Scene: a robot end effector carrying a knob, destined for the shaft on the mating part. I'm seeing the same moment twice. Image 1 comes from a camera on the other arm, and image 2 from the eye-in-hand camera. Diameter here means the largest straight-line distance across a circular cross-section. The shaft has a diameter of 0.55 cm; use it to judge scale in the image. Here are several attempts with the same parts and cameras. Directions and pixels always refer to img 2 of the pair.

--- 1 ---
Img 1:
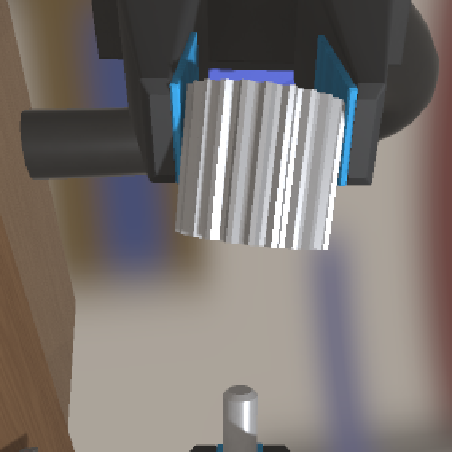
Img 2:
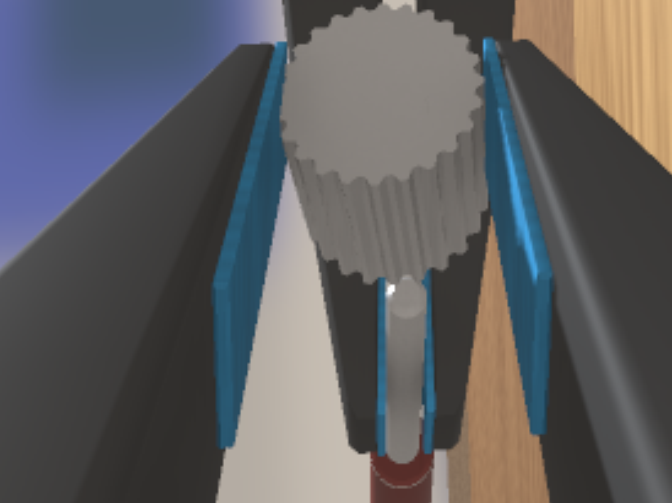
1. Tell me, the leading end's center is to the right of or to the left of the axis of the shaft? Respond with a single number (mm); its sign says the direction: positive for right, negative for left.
-1.7
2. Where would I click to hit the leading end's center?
[396, 187]
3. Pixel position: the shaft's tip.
[406, 293]

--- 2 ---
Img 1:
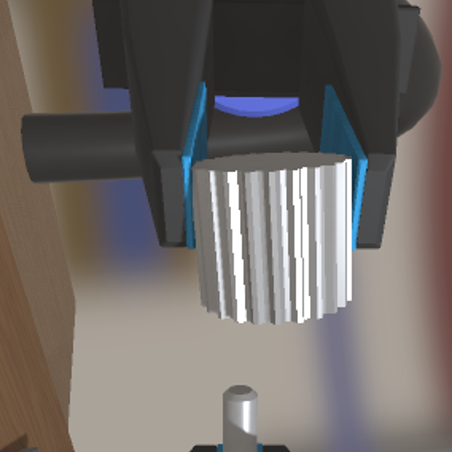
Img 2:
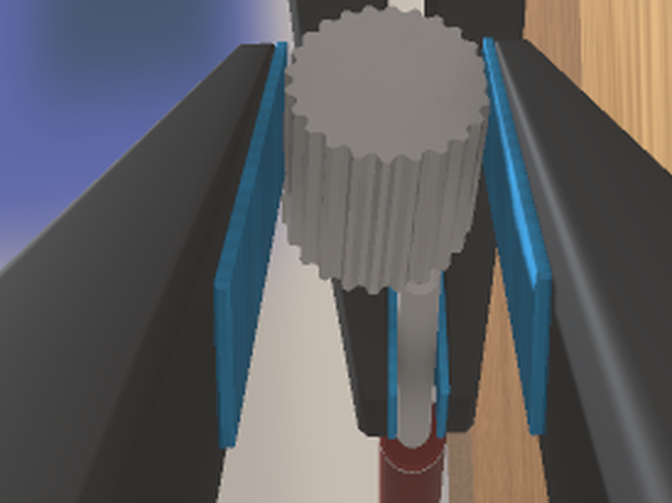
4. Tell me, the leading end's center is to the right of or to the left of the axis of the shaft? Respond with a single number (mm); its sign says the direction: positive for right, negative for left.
-5.4
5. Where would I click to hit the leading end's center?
[377, 202]
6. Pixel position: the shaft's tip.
[419, 269]

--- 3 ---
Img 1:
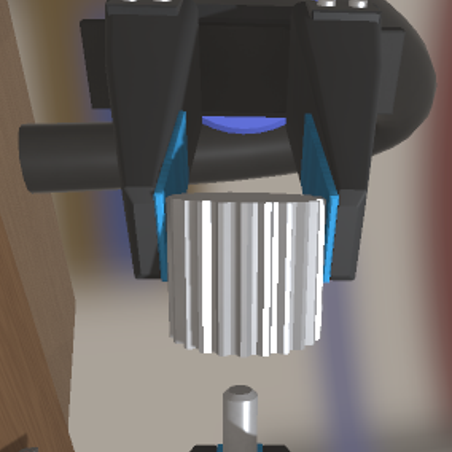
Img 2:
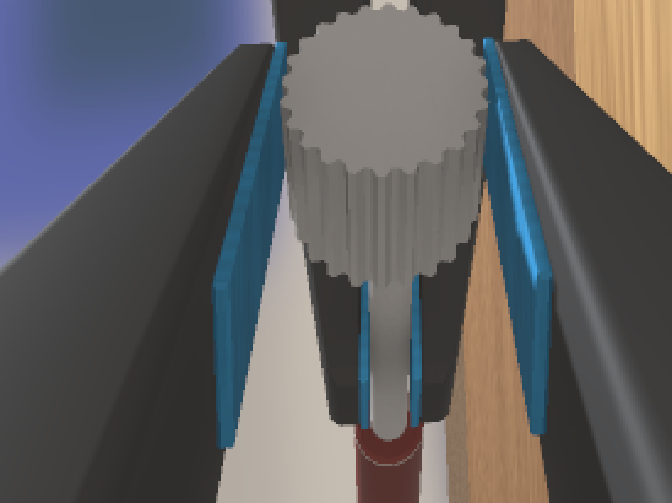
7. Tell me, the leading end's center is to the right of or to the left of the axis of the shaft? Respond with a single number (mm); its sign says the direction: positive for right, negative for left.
-0.8
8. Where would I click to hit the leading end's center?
[385, 193]
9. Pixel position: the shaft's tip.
[391, 251]

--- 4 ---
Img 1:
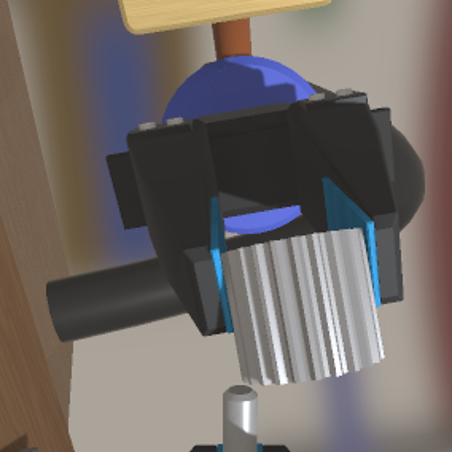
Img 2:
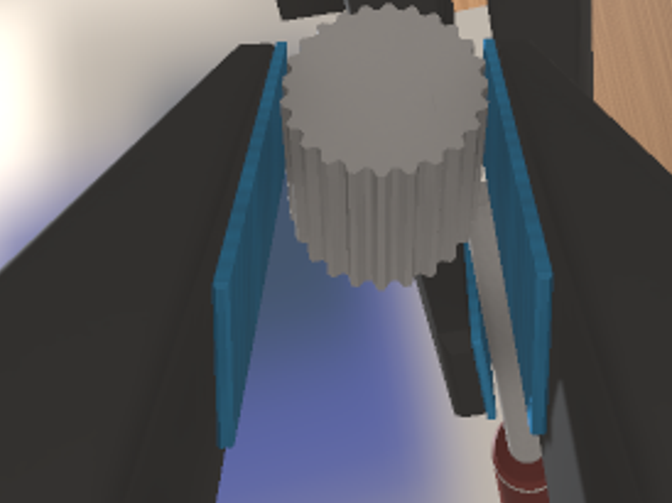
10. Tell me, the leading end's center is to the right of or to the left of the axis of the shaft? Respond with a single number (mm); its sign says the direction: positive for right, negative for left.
-11.5
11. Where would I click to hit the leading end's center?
[385, 193]
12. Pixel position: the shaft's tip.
[482, 193]
